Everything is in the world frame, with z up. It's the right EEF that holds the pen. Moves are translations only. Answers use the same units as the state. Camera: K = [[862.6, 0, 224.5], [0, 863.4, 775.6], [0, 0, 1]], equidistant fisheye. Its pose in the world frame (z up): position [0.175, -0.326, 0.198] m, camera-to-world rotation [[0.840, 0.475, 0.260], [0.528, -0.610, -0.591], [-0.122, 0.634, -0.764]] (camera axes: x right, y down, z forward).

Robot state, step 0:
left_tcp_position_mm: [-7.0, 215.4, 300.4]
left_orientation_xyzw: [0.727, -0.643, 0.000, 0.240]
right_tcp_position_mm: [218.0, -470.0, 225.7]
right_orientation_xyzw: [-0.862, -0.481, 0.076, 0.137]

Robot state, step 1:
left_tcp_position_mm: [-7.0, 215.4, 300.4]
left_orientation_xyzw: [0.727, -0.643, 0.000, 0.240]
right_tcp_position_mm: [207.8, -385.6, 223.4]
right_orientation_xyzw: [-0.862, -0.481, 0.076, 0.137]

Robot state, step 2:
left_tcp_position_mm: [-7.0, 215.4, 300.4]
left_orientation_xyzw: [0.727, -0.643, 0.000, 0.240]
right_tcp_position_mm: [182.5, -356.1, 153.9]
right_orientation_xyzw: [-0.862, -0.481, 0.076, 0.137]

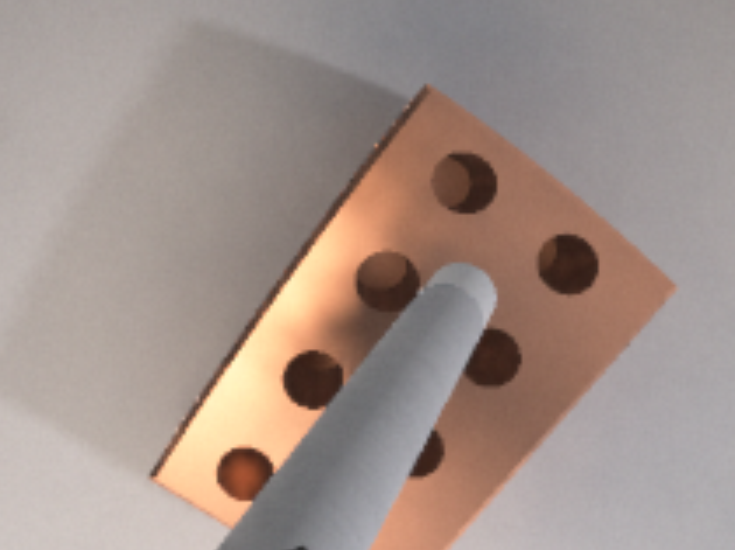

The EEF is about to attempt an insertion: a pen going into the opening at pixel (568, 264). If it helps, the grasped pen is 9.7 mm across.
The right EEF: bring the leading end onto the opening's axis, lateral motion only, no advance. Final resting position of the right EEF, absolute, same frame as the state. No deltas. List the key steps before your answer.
Now at [182.5, -356.1, 153.9]
Move by [17.5, 16.0, 0.0]
x: 182.5 + 17.5 = 200.0
y: -356.1 + 16.0 = -340.1
z: 153.9 + 0.0 = 153.9
Answer: [200.0, -340.1, 153.9]

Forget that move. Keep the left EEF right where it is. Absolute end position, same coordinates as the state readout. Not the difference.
[-7.0, 215.4, 300.4]

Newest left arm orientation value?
[0.727, -0.643, 0.000, 0.240]
